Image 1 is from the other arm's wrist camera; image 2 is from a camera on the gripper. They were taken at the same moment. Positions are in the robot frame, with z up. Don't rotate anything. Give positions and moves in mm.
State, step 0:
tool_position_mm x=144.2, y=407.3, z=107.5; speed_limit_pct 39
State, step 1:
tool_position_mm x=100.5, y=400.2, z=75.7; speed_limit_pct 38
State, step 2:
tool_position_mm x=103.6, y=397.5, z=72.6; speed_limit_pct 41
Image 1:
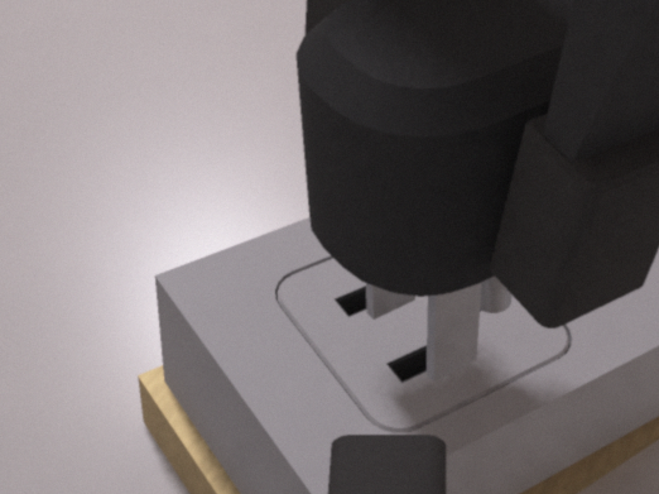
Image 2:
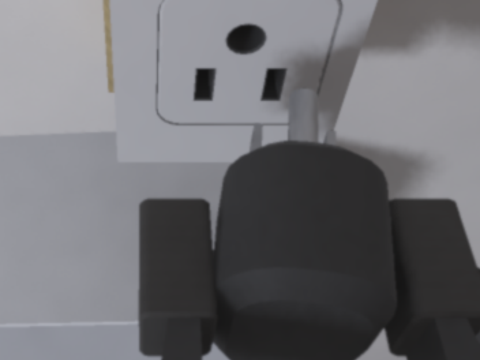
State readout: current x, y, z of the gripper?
x=103.6, y=397.5, z=72.6
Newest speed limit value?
41%
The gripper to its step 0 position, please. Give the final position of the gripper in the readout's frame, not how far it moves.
x=144.2, y=407.3, z=107.5
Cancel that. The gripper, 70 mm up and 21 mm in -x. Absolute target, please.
x=82.6, y=397.5, z=142.6
